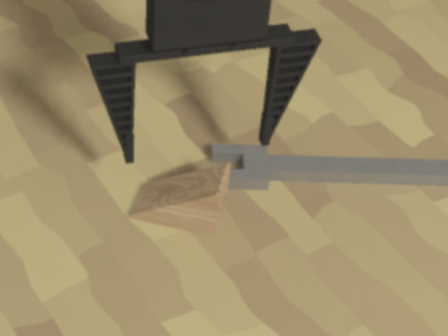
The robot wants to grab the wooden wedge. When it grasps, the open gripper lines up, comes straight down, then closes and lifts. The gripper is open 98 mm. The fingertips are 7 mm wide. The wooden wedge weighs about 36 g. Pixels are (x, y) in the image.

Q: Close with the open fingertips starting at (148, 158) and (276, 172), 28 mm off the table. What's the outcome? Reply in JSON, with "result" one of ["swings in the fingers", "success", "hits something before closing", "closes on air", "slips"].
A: {"result": "closes on air"}
